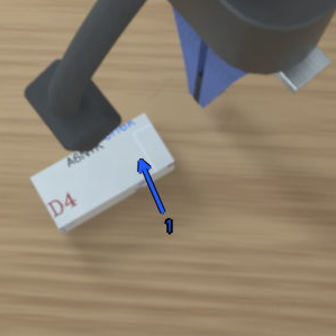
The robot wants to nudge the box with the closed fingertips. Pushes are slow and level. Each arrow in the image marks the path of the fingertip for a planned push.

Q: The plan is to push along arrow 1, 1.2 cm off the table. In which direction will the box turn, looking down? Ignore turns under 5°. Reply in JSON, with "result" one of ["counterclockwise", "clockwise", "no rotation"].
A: {"result": "counterclockwise"}
